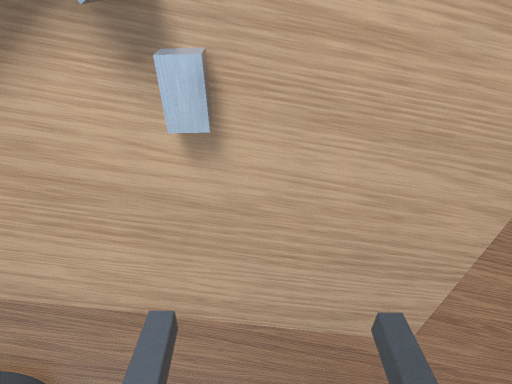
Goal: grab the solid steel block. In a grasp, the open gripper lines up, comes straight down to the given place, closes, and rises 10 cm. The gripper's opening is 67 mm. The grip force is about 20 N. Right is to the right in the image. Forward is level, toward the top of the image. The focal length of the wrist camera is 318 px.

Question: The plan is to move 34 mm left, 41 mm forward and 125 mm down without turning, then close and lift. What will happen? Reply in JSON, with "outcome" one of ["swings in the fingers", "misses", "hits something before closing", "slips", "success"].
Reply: {"outcome": "success"}

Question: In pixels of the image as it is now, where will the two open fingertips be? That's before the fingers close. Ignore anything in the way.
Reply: (151, 87) and (265, 90)

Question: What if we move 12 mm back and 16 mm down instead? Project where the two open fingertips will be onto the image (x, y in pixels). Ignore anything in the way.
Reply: (188, 302) and (355, 304)

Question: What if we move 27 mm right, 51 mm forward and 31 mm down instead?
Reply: (256, 142) and (458, 146)

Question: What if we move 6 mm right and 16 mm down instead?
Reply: (200, 282) and (375, 284)
